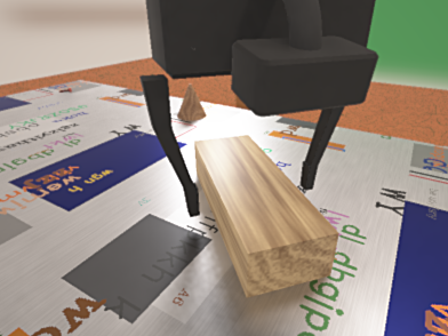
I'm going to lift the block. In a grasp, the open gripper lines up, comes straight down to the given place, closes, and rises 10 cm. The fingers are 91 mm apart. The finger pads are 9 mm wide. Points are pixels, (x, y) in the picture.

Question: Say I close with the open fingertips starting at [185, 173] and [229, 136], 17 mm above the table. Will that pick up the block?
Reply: No.
